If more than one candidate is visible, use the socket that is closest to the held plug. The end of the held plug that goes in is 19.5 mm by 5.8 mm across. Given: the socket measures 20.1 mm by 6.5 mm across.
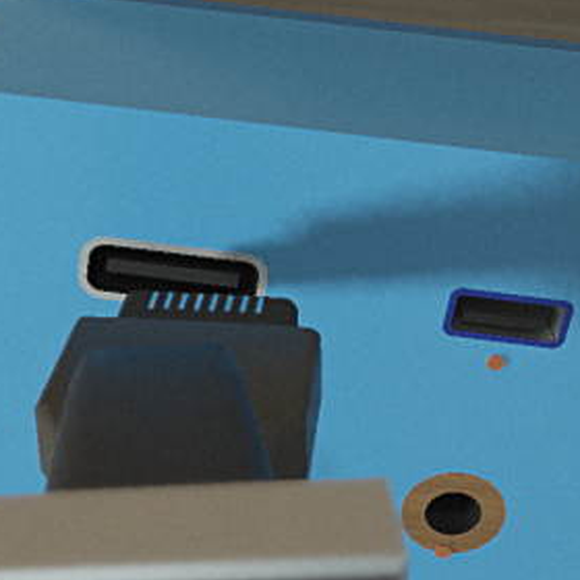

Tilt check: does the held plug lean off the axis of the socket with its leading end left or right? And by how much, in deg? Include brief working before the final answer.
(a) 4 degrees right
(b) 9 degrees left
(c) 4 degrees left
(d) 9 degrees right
Leading end at (210, 316)
10 mm back along its center line: (196, 361)
If it were straight, that would be at (210, 366)
The difference has a component of 14.3 px left
At about 9.56 px/mm, that's 14.3 / 9.56 = 1.5 mm
Its back end leans asin(1.5 / 10) = 9° that way, so its leading end points right
Final answer: d
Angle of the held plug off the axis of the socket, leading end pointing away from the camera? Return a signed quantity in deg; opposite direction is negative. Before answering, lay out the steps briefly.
Leading end at (210, 316)
10 mm back along its center line: (196, 361)
If it were straight, that would be at (210, 366)
The difference has a component of 3.0 px towards the camera
At about 7.94 px/mm, that's 3.0 / 7.94 = 0.4 mm
Its back end leans asin(0.4 / 10) = 2° that way, so its leading end points away from the camera
Final answer: 2
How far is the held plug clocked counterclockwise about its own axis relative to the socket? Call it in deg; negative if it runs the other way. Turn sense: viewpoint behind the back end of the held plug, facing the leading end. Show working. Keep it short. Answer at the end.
Across its leading end, its midline runs from (125, 311) to (298, 320)
Matched to the socket, that would run from (125, 298) to (297, 334)
So it's rolled about 10° counterclockwise
Final answer: 10
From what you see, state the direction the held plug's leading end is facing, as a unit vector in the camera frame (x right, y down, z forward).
[0.26, -0.41, 0.87]
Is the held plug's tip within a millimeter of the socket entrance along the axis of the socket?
no
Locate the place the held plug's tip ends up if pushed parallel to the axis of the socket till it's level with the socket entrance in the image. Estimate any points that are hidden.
(210, 275)
